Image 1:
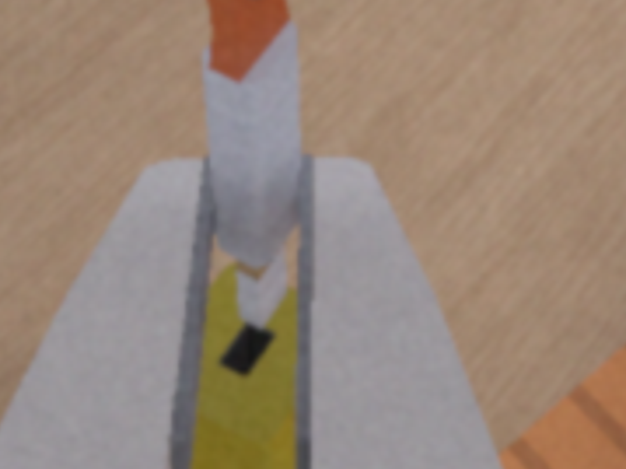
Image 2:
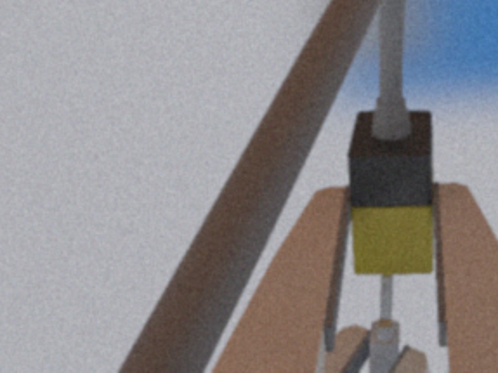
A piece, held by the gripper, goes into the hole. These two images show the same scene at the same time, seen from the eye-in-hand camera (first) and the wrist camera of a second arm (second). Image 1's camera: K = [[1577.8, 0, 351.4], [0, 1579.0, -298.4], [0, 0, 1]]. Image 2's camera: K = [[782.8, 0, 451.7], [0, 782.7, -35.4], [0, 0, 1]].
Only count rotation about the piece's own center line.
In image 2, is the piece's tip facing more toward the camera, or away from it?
Toward

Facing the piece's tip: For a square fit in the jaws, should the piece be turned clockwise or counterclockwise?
Clockwise

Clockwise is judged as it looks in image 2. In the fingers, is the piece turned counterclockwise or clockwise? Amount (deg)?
Counterclockwise, 31°

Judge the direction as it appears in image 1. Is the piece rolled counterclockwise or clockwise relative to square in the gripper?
Clockwise

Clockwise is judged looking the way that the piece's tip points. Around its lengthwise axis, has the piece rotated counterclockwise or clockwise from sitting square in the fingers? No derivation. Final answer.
Clockwise
